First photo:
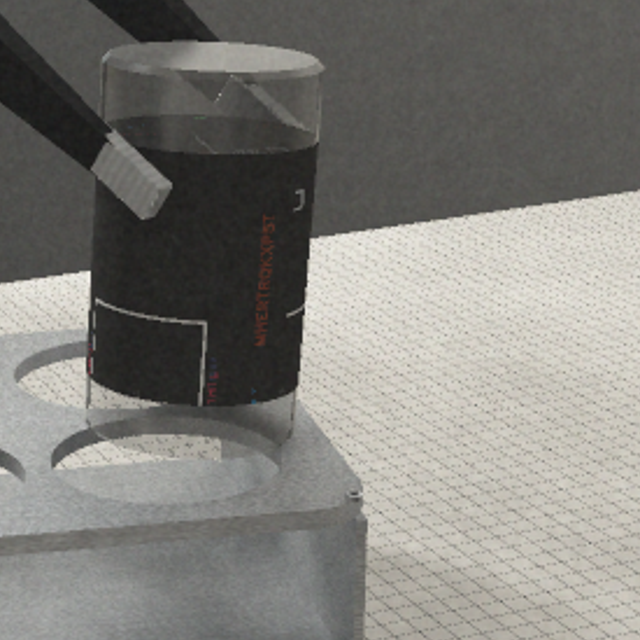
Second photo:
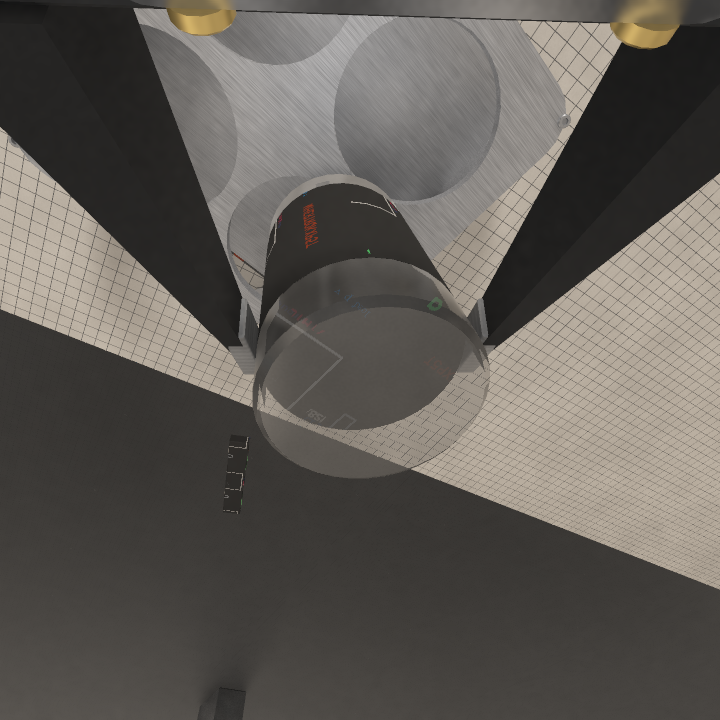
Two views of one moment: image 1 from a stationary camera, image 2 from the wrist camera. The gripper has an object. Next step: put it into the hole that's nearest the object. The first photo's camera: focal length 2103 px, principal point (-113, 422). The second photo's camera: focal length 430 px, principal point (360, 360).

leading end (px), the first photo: (188, 427)
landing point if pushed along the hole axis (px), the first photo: (188, 436)
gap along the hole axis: 2.8 mm

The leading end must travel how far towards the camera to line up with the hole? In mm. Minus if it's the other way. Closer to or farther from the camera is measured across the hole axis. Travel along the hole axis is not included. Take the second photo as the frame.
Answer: -6.8

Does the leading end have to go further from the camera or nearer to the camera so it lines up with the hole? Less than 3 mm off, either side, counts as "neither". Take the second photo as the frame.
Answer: further
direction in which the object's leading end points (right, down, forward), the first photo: [-0.02, 0.95, 0.31]
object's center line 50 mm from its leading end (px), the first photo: (199, 264)
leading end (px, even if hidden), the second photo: (337, 244)
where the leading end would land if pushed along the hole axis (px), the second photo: (337, 242)
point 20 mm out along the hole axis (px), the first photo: (165, 394)
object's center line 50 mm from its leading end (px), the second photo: (349, 295)
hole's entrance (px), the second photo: (299, 251)
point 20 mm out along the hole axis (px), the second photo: (296, 268)
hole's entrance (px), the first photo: (165, 458)

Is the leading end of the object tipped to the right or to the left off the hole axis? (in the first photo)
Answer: left

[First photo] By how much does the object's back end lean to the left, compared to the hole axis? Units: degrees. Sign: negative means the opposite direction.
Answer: -3.7
